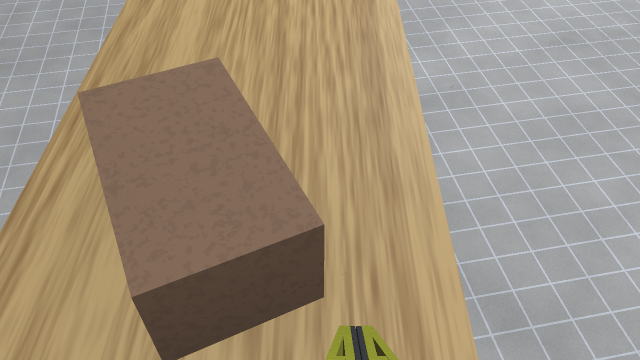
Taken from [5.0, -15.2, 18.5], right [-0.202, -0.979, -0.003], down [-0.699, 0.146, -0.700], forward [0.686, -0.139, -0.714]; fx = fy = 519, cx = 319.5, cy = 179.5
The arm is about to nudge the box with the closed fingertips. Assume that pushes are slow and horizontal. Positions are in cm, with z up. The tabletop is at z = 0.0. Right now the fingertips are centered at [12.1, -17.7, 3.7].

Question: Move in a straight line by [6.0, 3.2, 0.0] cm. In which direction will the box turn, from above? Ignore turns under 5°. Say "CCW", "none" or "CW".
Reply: none
